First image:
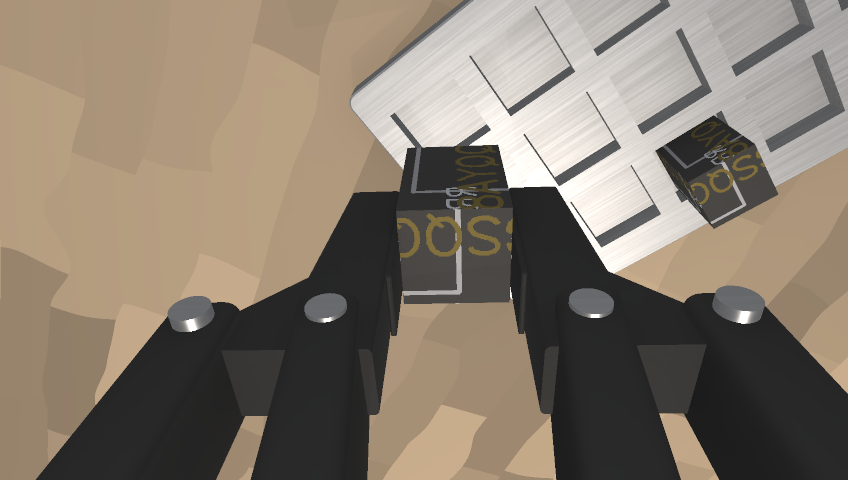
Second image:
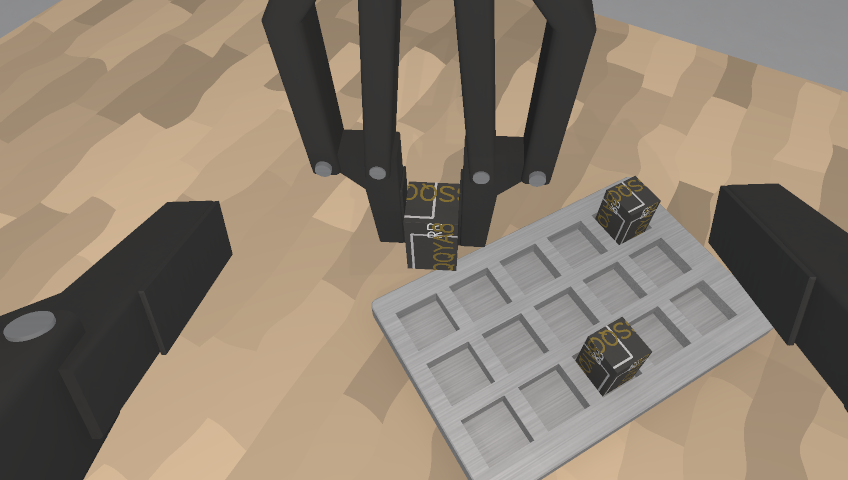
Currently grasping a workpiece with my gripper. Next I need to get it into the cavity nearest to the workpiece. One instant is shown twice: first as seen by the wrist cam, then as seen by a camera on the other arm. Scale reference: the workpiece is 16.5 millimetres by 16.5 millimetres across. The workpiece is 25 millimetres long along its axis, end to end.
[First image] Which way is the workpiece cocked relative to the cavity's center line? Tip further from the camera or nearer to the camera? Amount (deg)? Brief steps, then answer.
Tip at (453, 187)
20 mm back along its center line: (454, 240)
If it were straight, that would be at (457, 242)
The difference has a component of 1.9 px nearer to the camera
At about 5.43 px/mm, that's 1.9 / 5.43 = 0.3 mm
Its rear end leans asin(0.3 / 20) = 1° that way, so its tip points further from the camera
Final answer: 1° further
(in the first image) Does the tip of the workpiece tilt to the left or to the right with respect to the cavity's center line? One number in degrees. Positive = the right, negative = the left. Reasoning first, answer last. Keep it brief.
Tip at (453, 187)
20 mm back along its center line: (454, 240)
If it were straight, that would be at (457, 242)
The difference has a component of 2.5 px to the left
At about 6.36 px/mm, that's 2.5 / 6.36 = 0.4 mm
Its rear end leans asin(0.4 / 20) = 1° that way, so its tip points to the right
Final answer: +1
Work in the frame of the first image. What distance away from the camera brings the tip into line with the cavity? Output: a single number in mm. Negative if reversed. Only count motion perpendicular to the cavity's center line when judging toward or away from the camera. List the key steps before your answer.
The first image: tip at (453, 187), cavity at (440, 123)
The second image: tip at (433, 249), cavity at (427, 321)
Let g be the gap along the axis, d the offset away from the first image's camera, and s the offset to the right in the first image
s ≈ 2.1 mm
In the first image it looks 12.1 mm out along the axis: 0.32 g + 0.95 d - 0.02 s = 12.1
In the second image it looks 24.4 mm out along the axis: 0.46 g - 0.89 d - 0.06 s = 24.4
Solving: g = 47.3 mm, d = -3.1 mm
Final answer: +3.1
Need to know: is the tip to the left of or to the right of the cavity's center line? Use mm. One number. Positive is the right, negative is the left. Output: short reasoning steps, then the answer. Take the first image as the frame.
Tip at (453, 187), cavity at (440, 123)
Gap along the axis ≈ 47.5 mm
Pushed straight in, it lands at (448, 110)
Its miss has a component of 7.8 px to the right
Scale that way ≈ 3.73 px/mm
Offset = 7.8 / 3.73 = 2.1 mm
Final answer: +2.1
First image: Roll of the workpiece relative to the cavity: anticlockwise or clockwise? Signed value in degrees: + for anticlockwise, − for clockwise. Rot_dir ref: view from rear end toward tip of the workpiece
-34
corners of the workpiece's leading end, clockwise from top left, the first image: (407, 147), (498, 144), (496, 224), (412, 226)
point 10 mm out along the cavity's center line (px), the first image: (441, 135)
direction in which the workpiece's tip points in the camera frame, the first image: [0.04, -0.50, 0.86]
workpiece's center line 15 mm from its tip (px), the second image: (433, 223)
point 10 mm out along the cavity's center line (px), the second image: (427, 309)
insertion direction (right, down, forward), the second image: [0.00, 0.57, 0.82]
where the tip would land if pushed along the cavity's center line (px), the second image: (433, 314)
